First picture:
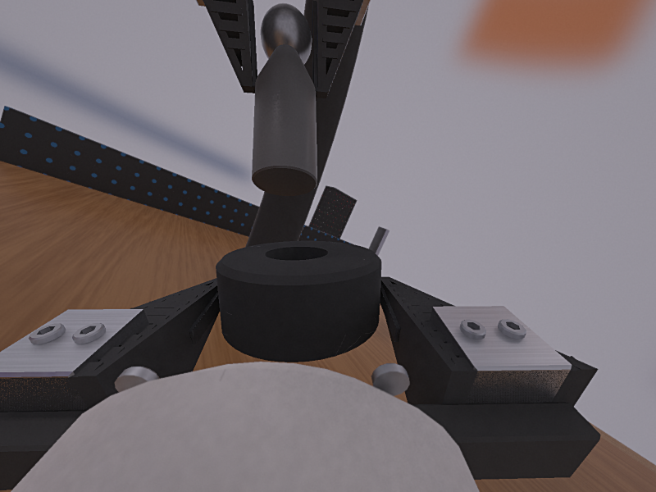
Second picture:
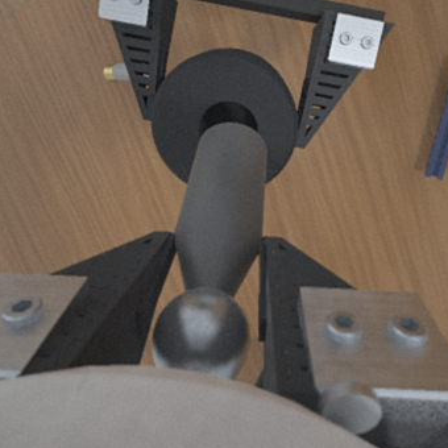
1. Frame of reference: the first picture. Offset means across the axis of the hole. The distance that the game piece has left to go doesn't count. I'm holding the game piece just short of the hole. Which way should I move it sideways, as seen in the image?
Right.
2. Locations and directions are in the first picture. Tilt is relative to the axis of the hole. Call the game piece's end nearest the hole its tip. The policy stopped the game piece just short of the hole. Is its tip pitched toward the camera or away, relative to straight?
Its tip is pitched toward the camera.
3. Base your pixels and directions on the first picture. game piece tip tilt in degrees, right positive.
-1.8
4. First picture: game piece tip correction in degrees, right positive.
1.8
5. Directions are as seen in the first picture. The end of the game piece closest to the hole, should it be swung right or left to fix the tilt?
It should be swung right.
